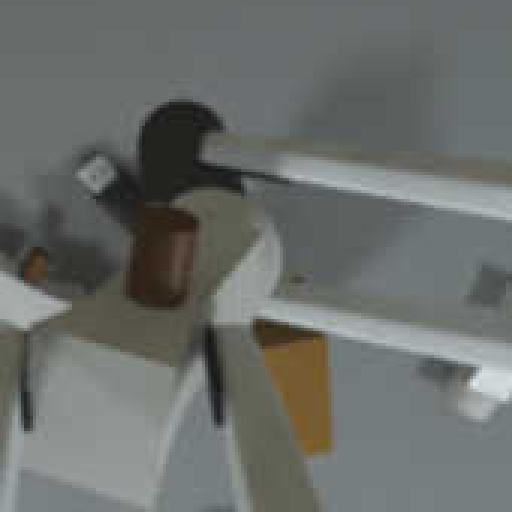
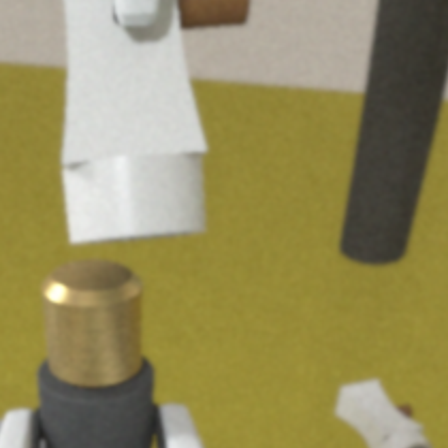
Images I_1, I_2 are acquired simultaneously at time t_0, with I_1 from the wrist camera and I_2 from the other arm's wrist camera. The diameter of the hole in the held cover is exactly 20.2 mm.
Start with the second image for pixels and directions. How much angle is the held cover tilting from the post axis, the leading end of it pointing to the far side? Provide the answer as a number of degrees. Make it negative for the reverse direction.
-21

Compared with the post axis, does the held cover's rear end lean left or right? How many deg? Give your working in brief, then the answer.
Leading end at [138, 238]
30 mm back along its center line: [123, 63]
If it were straight, that would be at [138, 58]
The difference has a component of 13.5 px left
At about 5.83 px/mm, that's 13.5 / 5.83 = 2.3 mm
Its rear end leans asin(2.3 / 30) = 4° that way, so its leading end points right
Final answer: 4° left

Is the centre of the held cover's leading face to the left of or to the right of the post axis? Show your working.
Leading end at [138, 238], post at [91, 274]
Gap along the axis ≈ 6.7 mm
Pushed straight on, it lands at [138, 271]
Its miss has a component of 46.1 px right
Scale that way ≈ 5.13 px/mm
Offset = 46.1 / 5.13 = 9.0 mm
Final answer: Right

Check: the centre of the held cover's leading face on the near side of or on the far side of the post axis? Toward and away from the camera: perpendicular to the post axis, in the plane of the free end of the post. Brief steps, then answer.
The second image: leading end at [138, 238], post at [91, 274]
The first image: leading end at [217, 251], post at [210, 280]
Let g be the gap along the axis, d the offset away from the second image's camera, and s the offset to the right in the second image
s ≈ 9.0 mm
In the second image it looks 6.6 mm out along the axis: 0.92 g + 0.38 d - 0.01 s = 6.6
In the first image it looks 2.3 mm across the axis (right is positive): -0.92 d + 0.39 s = 2.3
Solving: g = 6.7 mm, d = 1.3 mm
Final answer: Far side
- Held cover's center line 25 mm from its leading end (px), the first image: [176, 307]
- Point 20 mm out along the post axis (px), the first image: [220, 326]
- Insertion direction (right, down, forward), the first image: [-0.07, -0.52, 0.85]
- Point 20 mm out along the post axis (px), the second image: [87, 167]
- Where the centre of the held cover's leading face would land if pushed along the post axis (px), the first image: [213, 238]
